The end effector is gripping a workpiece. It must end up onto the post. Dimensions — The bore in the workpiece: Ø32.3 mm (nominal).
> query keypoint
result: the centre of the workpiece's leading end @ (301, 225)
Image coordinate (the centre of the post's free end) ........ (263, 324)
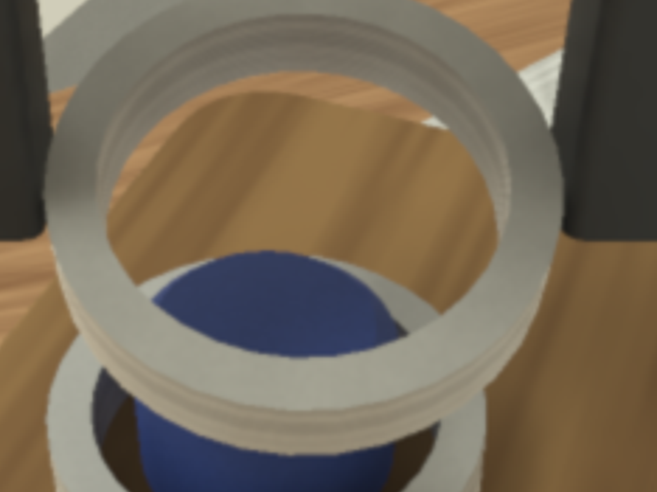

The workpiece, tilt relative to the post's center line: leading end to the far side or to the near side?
far side
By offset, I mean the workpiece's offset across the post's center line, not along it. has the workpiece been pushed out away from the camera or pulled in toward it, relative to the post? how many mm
pulled in toward the camera, 1.7 mm
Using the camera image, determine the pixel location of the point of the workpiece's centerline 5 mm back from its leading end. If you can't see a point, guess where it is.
(302, 191)
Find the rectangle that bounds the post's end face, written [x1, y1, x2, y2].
[151, 250, 376, 409]
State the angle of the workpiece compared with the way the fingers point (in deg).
15
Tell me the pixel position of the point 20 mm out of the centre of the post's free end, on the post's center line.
(257, 143)
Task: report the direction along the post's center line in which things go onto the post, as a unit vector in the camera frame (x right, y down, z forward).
[0.02, 0.81, 0.58]
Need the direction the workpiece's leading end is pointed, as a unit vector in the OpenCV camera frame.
[0.01, 0.60, 0.80]
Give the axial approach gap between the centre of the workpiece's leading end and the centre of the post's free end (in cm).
1.28
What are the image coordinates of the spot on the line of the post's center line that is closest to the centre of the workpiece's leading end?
(260, 213)
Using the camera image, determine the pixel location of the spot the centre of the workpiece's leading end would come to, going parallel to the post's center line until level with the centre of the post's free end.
(302, 337)
